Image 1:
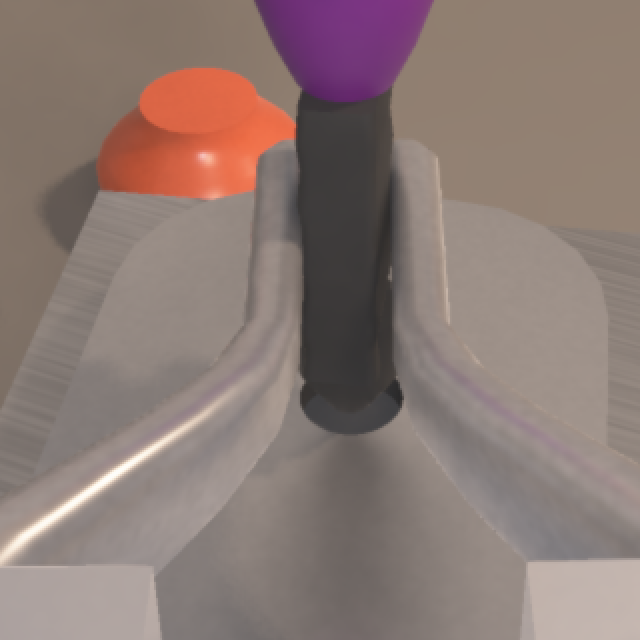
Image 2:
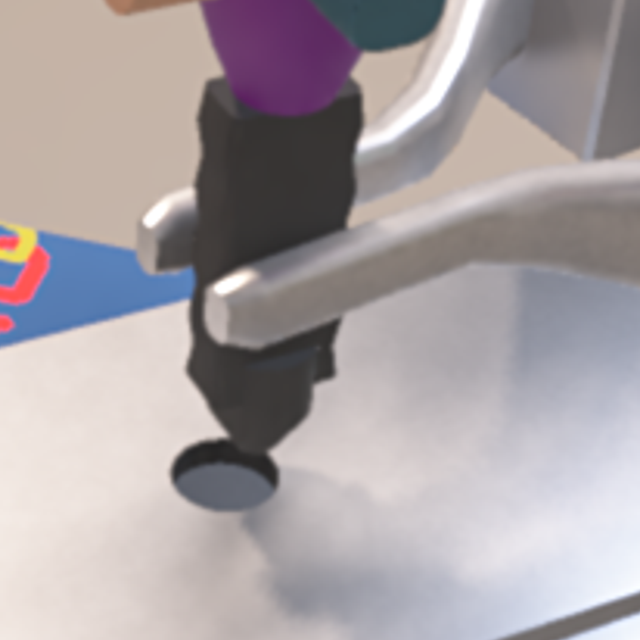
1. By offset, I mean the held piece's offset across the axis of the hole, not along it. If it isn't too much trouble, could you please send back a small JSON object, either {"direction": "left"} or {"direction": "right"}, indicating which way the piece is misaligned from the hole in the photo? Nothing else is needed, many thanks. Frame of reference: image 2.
{"direction": "right"}
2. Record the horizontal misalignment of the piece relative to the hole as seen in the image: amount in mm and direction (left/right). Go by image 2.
1.9 mm right
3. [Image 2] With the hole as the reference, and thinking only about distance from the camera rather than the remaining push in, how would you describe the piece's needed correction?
Closer to the camera
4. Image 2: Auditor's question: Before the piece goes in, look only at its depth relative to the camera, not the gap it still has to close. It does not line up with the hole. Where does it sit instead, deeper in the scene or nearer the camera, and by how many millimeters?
Deeper in the scene, 1.3 mm
